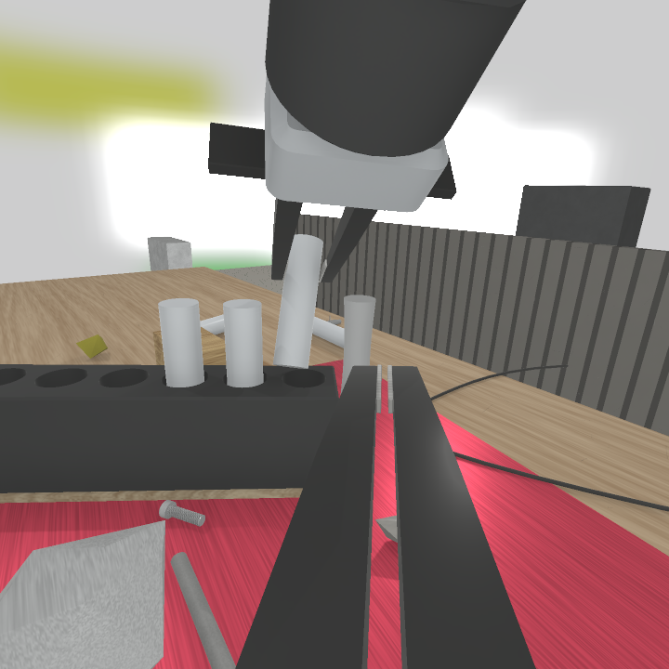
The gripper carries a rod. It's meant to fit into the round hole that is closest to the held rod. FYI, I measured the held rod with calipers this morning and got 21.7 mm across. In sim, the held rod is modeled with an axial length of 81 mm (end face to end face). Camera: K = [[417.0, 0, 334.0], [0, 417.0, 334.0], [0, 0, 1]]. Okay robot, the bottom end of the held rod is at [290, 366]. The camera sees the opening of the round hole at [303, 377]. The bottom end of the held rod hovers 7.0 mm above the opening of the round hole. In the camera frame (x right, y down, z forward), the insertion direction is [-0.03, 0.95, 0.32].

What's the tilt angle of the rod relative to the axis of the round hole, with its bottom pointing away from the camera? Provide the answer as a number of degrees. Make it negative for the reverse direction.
-26.0
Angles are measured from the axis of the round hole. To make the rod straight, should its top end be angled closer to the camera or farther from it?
It should be angled closer to the camera.
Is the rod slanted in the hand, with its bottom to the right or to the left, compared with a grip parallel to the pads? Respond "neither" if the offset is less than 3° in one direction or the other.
Left
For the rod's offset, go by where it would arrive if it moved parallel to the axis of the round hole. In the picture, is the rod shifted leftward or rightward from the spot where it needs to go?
It's shifted leftward.
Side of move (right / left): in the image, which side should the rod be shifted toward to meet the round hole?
Right
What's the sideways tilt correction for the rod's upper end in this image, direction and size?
Left, 6.8°
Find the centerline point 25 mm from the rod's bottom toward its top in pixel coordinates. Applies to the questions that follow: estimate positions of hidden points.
[295, 326]
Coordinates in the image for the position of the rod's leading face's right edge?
[308, 368]
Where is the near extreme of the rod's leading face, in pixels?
[291, 365]
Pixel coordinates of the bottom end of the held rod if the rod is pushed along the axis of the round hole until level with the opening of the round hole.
[290, 377]
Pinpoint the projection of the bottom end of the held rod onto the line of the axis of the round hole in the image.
[304, 367]
